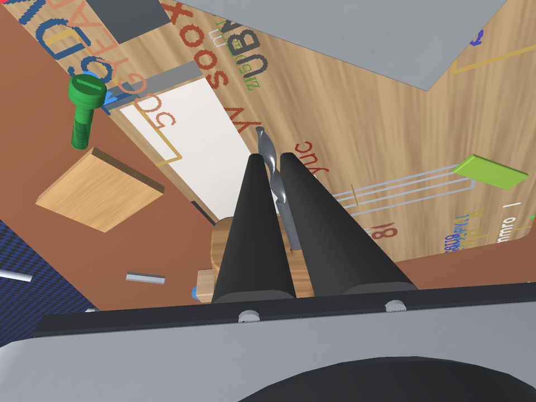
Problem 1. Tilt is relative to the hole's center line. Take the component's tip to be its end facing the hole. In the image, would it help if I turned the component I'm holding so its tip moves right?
No
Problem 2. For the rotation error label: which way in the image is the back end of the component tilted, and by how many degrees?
Left, 23°
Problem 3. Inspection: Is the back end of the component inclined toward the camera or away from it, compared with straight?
The back end is inclined 16° away from the camera.
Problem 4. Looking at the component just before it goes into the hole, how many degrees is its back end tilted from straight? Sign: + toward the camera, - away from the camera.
-16°
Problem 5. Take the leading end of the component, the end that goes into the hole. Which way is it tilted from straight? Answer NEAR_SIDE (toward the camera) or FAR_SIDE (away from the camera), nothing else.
NEAR_SIDE
